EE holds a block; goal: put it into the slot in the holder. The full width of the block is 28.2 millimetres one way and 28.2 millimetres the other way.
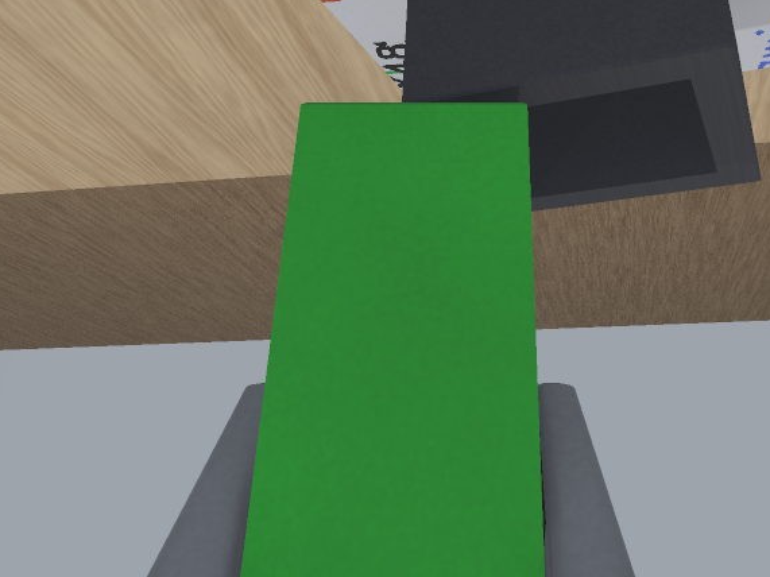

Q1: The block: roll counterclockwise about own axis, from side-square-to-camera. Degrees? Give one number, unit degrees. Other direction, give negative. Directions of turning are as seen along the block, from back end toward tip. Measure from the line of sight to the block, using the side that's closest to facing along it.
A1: 4.3
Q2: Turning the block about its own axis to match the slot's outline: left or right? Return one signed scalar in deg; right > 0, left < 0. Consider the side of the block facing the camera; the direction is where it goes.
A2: -20.3
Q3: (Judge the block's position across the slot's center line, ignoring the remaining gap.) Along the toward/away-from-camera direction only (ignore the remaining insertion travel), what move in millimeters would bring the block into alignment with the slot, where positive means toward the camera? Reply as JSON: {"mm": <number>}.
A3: {"mm": -6}
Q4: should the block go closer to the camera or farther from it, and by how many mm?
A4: farther from the camera, 6 mm
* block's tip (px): (420, 148)
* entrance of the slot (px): (598, 147)
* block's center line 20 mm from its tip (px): (415, 292)
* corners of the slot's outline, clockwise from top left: (462, 118), (690, 78), (717, 172), (528, 198)
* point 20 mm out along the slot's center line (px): (609, 282)
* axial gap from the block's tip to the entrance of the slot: 0.3 cm
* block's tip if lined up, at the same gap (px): (599, 164)
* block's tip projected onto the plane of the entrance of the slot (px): (421, 130)
